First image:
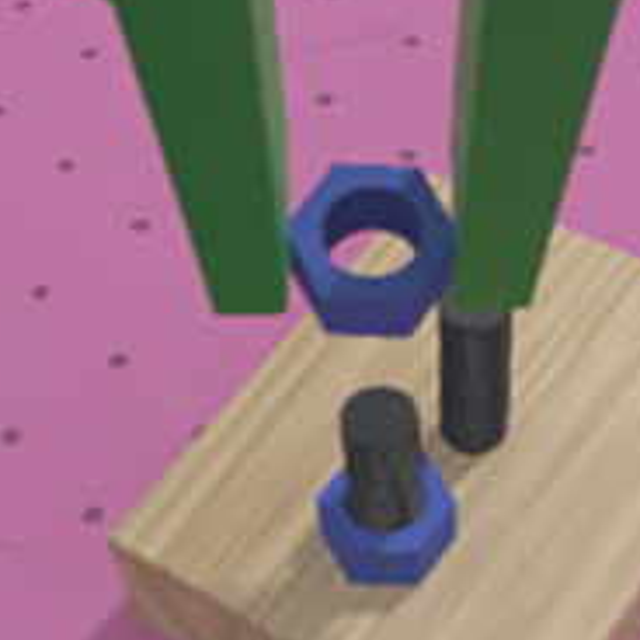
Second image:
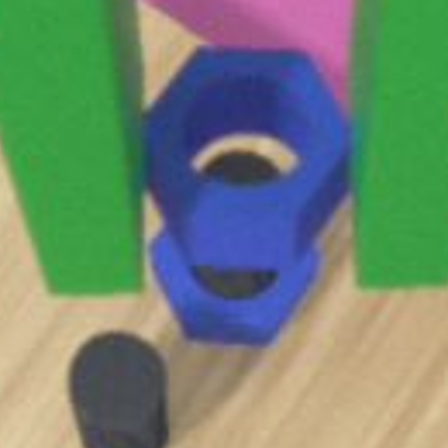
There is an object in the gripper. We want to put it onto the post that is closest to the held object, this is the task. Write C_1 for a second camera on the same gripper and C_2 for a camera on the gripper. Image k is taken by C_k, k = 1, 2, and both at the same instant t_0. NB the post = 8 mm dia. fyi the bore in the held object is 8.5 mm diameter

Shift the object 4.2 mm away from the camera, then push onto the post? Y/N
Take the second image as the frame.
No. Tilt the object's rear end 4° right and 13° toward the camera, pivoting on its bottom. Then make that move, and push it straight on.
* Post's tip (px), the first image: (378, 414)
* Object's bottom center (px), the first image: (372, 274)
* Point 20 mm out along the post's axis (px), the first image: (366, 258)
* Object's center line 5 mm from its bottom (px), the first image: (371, 242)
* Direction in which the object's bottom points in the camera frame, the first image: [0.04, 0.27, 0.96]
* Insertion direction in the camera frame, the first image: [0.08, 0.50, 0.87]
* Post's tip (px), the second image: (240, 196)
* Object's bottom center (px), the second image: (246, 188)
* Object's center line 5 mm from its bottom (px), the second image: (245, 146)
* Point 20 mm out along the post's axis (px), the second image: (251, 96)
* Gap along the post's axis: 14.1 mm
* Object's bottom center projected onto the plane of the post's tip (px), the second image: (239, 249)
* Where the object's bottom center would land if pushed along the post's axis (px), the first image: (380, 380)
